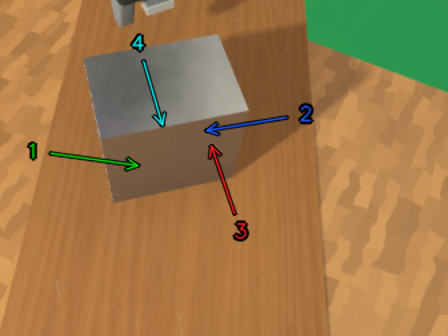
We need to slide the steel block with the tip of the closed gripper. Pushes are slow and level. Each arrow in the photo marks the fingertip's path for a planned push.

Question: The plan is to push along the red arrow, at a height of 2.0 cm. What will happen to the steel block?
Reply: It slides, and turns counterclockwise by about 25° (seen from above).
